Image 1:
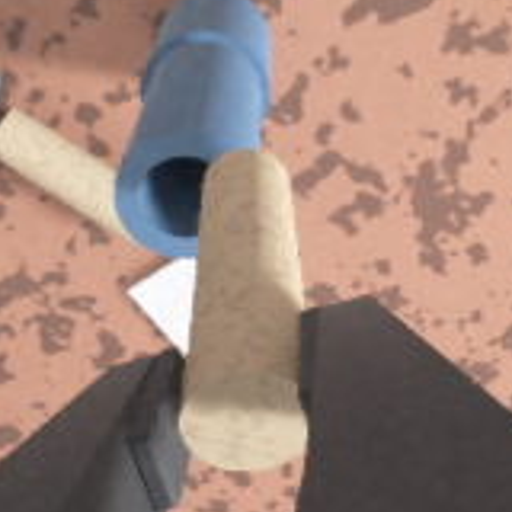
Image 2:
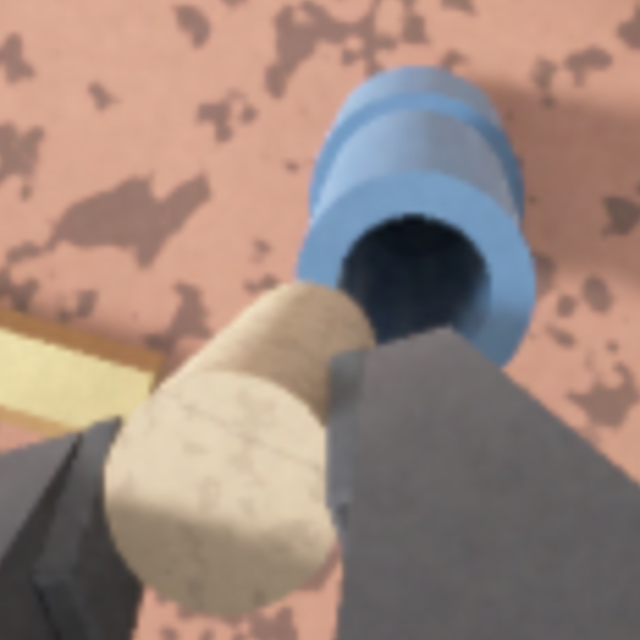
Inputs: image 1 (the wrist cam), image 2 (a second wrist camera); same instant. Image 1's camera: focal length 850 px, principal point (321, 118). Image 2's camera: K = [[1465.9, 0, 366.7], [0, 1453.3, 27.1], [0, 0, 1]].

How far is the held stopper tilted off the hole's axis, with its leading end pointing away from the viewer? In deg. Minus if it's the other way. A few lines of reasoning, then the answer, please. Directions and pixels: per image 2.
If it were straight, the held stopper would be seen about 17° from end-on
It's seen about 12° from end-on
Its tail end leans 17 - 12 = 5° toward the viewer, so its leading end points away from the viewer
So: 5

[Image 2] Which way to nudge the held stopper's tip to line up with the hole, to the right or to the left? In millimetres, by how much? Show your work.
Leading end at (305, 352), hole at (414, 289)
Gap along the axis ≈ 4.7 mm
Pushed straight in, it lands at (309, 336)
Its miss has a component of 95.8 px to the left
Scale that way ≈ 11.55 px/mm
Offset = 95.8 / 11.55 = 8.3 mm
So: Right, 8.3 mm

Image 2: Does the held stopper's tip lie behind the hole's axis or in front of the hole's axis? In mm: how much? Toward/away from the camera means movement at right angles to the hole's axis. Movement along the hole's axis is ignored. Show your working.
Image 2: leading end at (305, 352), hole at (414, 289)
Image 1: leading end at (246, 184), hole at (185, 197)
Let g be the gap along the axis, d the offset away from image 2's camera, and s the offset to the right in image 2
s ≈ -8.3 mm
In image 2 it looks 5.5 mm out along the axis: 0.24 g + 0.96 d + 0.13 s = 5.5
In image 1 it looks -3.2 mm out along the axis: 0.47 g - 0.88 d + 0.06 s = -3.2
Solving: g = 4.8 mm, d = 5.6 mm
So: Behind, 5.6 mm

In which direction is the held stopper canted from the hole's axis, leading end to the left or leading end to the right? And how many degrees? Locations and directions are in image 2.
Right, 2 degrees

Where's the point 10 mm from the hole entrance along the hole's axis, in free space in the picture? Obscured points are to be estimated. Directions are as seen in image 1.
(179, 232)

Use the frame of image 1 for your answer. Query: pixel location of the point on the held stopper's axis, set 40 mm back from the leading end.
(249, 406)

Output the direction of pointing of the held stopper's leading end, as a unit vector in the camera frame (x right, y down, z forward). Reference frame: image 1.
[-0.08, -0.47, 0.88]

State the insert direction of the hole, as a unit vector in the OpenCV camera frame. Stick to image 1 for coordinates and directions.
[-0.06, -0.38, 0.92]

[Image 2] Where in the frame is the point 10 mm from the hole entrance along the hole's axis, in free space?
(413, 320)

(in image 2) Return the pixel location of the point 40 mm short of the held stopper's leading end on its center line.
(228, 482)

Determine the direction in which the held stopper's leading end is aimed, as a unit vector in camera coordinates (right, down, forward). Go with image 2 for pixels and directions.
[0.06, 0.04, 1.00]

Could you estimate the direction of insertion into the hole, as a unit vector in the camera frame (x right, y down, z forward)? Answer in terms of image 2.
[0.04, -0.07, 1.00]

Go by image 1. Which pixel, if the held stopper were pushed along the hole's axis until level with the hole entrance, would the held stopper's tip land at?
(247, 170)
